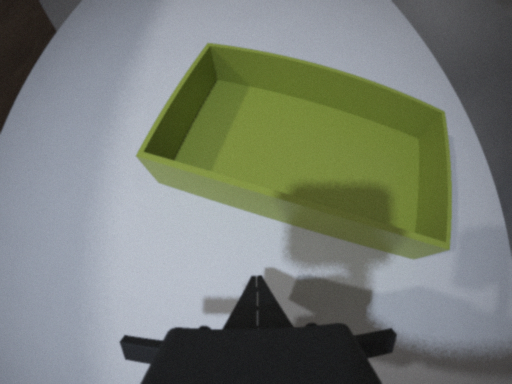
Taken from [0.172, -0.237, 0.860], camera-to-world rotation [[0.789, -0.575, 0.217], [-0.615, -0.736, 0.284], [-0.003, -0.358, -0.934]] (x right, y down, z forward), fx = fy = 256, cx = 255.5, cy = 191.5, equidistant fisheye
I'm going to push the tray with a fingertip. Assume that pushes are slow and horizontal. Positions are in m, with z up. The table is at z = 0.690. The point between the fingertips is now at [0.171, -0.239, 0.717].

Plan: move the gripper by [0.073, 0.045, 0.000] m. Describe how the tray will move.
It slides along with almost no turn.

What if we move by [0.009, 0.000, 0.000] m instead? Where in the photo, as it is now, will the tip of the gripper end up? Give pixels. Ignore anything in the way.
[269, 278]
